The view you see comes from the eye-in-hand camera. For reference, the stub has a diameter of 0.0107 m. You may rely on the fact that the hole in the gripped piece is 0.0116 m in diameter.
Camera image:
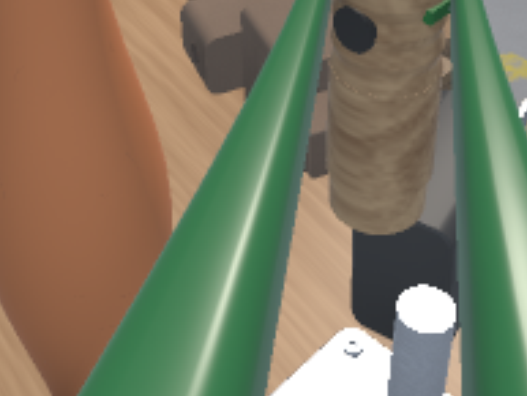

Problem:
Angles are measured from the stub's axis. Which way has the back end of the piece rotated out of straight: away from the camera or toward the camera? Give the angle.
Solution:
Toward the camera, 3.7°
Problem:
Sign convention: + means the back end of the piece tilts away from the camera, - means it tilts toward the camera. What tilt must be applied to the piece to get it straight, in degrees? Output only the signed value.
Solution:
+3.7
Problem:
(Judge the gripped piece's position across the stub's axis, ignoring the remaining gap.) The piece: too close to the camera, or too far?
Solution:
Too far
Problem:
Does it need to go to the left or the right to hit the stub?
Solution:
right
